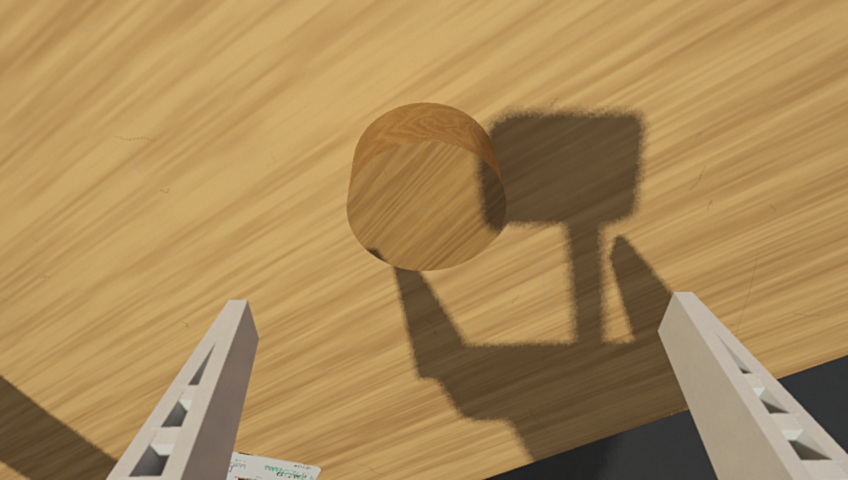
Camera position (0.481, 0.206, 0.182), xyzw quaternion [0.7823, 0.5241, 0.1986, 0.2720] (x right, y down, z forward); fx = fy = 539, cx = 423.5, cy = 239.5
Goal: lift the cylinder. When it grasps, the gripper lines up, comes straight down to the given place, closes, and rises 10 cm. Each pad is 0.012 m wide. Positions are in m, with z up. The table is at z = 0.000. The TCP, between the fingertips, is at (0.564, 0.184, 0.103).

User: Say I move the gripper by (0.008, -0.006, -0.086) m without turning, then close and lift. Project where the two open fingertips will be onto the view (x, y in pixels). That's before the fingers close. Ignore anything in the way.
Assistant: (307, 152) and (559, 149)

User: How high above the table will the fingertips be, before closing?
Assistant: 0.017 m

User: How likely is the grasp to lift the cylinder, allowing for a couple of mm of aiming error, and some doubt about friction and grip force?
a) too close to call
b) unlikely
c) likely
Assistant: a

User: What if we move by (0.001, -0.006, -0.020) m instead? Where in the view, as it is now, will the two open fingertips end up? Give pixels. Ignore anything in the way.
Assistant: (251, 267) and (611, 261)

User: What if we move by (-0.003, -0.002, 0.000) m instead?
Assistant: (237, 314) and (654, 306)

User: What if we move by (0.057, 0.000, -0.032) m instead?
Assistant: (374, 356) and (647, 351)

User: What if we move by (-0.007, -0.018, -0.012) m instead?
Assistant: (179, 283) and (562, 276)

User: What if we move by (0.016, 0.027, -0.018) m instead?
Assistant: (399, 275) and (755, 269)

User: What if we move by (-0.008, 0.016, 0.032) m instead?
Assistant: (269, 417) and (847, 404)
